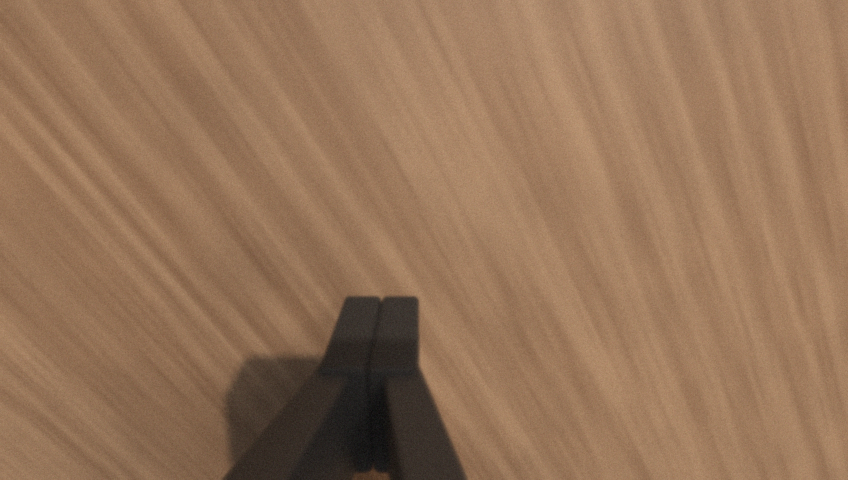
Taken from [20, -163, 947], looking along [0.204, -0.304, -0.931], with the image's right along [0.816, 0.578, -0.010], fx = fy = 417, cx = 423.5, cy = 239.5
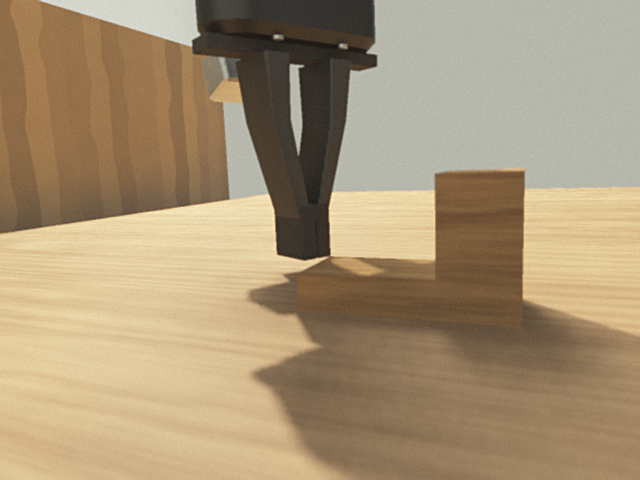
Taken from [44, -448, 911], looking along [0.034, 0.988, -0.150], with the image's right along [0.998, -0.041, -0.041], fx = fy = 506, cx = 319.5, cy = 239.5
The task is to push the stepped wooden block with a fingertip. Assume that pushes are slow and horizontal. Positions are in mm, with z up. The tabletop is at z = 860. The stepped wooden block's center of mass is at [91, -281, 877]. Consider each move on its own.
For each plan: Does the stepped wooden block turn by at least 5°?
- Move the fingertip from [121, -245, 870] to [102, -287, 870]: Yes.
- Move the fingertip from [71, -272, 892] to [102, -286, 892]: No.
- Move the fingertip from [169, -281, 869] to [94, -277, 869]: Yes.
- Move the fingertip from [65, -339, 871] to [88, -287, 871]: No.
